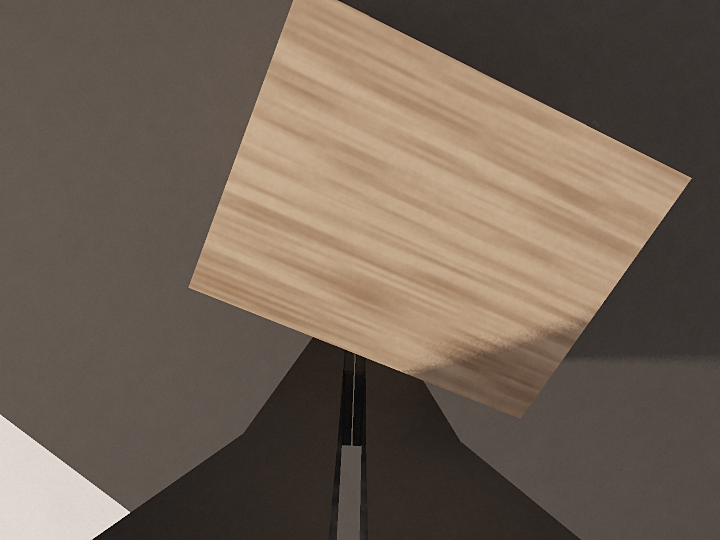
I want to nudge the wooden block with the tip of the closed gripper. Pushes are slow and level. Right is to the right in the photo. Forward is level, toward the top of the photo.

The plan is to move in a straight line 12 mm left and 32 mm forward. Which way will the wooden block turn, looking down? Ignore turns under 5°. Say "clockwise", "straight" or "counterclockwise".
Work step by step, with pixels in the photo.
The push goes from [354, 361] to [286, 202].
In the photo, it goes mostly up.
The center of mass is at [414, 189]. Projected to the push's height, it's at [409, 174].
The push's line passes left of the center of mass.
Pushing up, left of the center of mass, turns it clockwise.
Answer: clockwise
